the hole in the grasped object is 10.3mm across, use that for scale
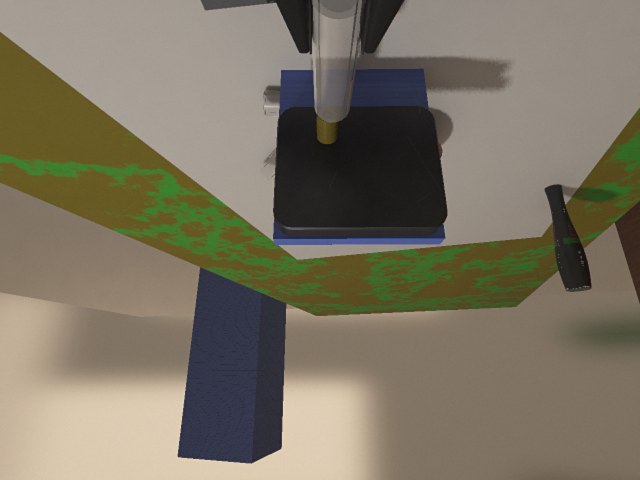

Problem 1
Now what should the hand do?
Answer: Swing the grasped object's rear end 11 degrees further from the camera, pivoting on its leading end. Shift the grasped object 2 mm to the left and 6 mm further from the camera. Then guide it straight on.
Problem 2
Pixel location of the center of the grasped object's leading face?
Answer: (332, 106)
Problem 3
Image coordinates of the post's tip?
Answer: (327, 114)
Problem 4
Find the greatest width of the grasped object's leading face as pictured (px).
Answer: 35 px
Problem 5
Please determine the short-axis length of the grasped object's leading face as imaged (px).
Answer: 33 px
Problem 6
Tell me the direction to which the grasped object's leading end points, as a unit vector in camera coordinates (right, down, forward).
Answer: [0.00, 0.16, 0.99]
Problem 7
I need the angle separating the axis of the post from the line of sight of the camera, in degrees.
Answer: 40 degrees
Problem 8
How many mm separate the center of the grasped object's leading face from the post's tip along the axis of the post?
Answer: 12 mm
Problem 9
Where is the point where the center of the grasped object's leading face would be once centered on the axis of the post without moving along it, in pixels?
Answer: (327, 94)
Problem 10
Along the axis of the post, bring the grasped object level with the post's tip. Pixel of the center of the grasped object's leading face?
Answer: (331, 125)
